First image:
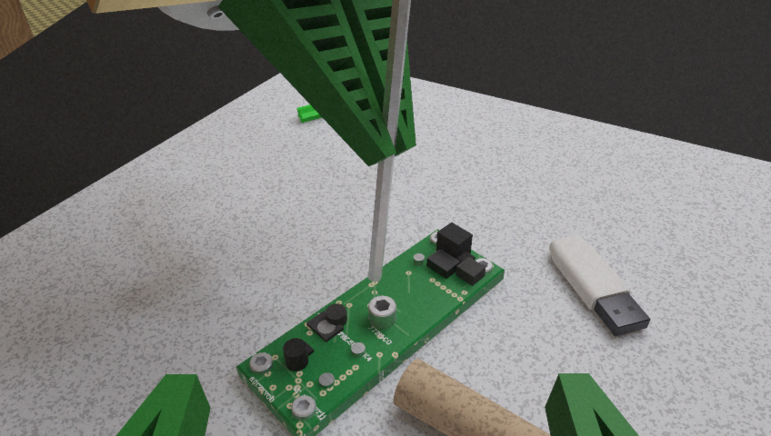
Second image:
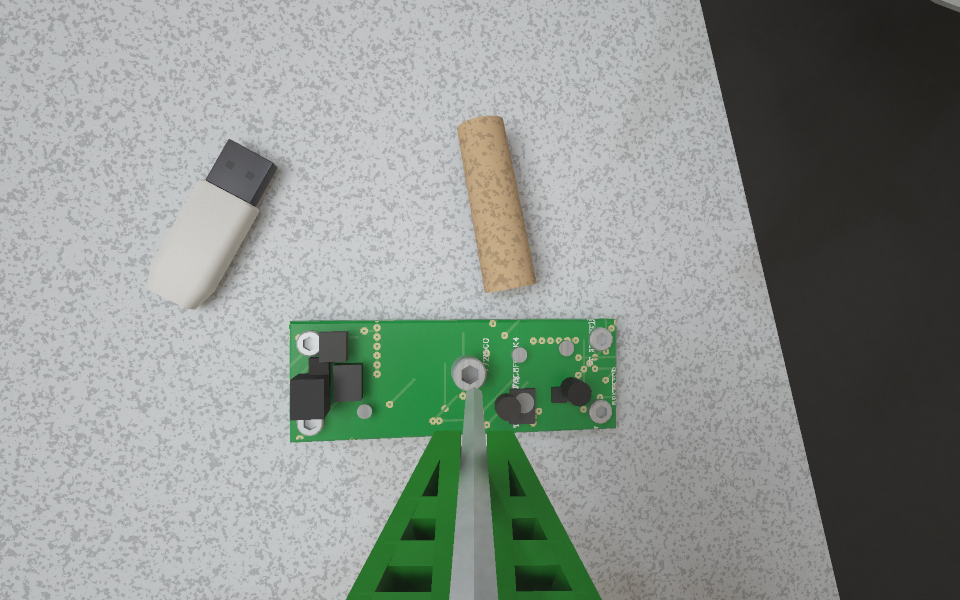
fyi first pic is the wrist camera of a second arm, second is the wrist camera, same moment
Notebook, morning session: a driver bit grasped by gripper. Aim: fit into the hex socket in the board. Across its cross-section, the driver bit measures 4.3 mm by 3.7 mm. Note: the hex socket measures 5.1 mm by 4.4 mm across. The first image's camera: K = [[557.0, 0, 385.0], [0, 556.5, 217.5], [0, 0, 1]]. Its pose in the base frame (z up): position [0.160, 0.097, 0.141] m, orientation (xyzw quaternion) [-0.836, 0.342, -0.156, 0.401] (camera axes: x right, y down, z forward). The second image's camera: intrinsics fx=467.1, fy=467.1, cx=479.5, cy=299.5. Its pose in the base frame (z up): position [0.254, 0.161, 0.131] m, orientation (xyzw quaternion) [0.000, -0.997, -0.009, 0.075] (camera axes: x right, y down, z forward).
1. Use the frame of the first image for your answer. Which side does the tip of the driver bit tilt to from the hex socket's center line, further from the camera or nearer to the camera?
Nearer

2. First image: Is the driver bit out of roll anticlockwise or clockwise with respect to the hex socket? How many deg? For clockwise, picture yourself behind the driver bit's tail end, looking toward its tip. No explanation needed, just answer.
0°

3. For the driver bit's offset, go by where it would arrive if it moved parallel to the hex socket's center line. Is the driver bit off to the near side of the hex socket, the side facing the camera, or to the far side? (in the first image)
far

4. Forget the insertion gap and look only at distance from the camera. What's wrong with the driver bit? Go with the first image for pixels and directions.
Too far from the camera.
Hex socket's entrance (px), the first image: (382, 305)
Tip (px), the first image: (374, 278)
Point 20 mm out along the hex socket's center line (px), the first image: (380, 257)
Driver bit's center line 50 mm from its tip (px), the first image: (389, 125)
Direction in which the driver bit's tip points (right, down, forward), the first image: [-0.09, 0.83, 0.55]
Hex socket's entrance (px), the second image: (470, 374)
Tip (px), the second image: (474, 395)
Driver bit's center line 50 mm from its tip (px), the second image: (473, 481)
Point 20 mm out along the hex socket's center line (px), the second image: (481, 391)
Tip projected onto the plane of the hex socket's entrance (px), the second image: (469, 387)
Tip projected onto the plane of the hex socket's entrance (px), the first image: (375, 299)
